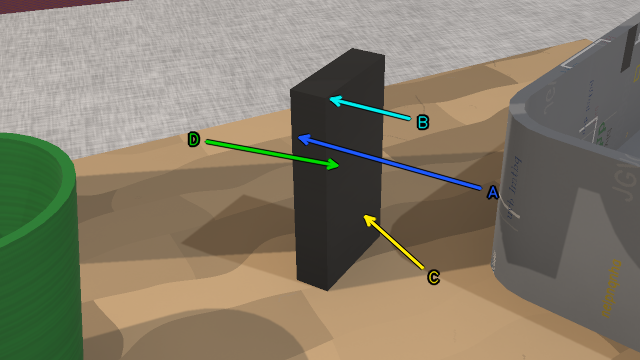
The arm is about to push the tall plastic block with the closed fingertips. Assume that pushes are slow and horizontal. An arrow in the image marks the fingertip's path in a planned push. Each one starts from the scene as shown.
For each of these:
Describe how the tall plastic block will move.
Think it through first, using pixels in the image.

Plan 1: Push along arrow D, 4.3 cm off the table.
Center of mass: (339, 170)
Path: (206, 141) to (336, 165)
The push is 4.3 cm up, and the edge of the base is 0.7 cm past the center of mass.
Tipping takes table friction over about 0.2, and most tables have more.
Answer: It starts to tip over.

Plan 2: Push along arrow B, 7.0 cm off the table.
Center of mass: (339, 170)
Path: (409, 118) to (331, 99)
The push is 7.0 cm up, and the edge of the base is 0.7 cm past the center of mass.
Tipping takes table friction over about 0.1, and most tables have more.
Answer: It starts to tip over.
